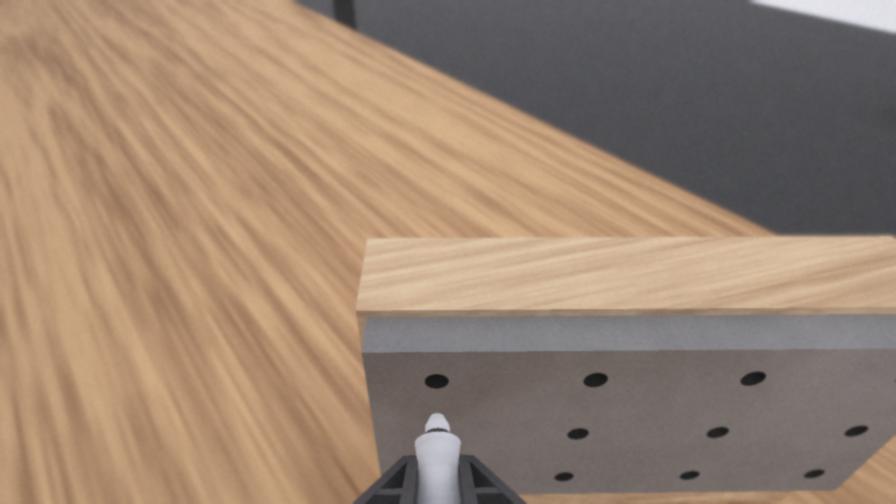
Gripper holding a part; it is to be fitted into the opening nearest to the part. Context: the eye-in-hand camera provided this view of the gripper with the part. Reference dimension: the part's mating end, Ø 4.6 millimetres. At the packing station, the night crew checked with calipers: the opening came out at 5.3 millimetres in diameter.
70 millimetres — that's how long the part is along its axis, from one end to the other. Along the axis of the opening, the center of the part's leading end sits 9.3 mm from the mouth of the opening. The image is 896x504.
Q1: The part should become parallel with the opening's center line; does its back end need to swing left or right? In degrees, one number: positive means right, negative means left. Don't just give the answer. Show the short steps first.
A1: Leading end at (437, 417)
10 mm back along its center line: (438, 466)
If it were straight, that would be at (437, 466)
The difference has a component of 0.9 px right
At about 5.52 px/mm, that's 0.9 / 5.52 = 0.2 mm
Its back end leans asin(0.2 / 10) = 1° that way, so its leading end points left
Final answer: -1
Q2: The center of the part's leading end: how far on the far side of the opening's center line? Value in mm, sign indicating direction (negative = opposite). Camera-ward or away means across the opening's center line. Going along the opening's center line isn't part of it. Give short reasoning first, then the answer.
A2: Leading end at (437, 417), opening at (436, 381)
Gap along the axis ≈ 9.3 mm
Pushed straight in, it lands at (436, 377)
Its miss has a component of 3.6 px toward the camera
Scale that way ≈ 2.87 px/mm
Offset = 3.6 / 2.87 = 1.3 mm
Final answer: -1.3
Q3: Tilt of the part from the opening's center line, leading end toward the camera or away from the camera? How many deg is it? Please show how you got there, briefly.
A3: If it were straight, the part would be seen about 58° from end-on
It's seen about 59° from end-on
Its back end leans 59 - 58 = 1° away from the camera, so its leading end points toward the camera
Final answer: 1 degree toward
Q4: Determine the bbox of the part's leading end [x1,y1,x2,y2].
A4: [430, 413, 443, 420]
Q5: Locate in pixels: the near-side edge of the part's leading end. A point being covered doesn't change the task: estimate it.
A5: (437, 413)
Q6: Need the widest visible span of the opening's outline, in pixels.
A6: 25
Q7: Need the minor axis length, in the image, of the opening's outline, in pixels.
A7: 15
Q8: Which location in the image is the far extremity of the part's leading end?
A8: (437, 420)
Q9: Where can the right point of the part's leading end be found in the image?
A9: (443, 416)
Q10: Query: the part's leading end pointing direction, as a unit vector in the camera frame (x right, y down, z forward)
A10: [-0.03, -0.66, 0.75]
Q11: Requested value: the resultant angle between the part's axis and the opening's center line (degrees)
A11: 1
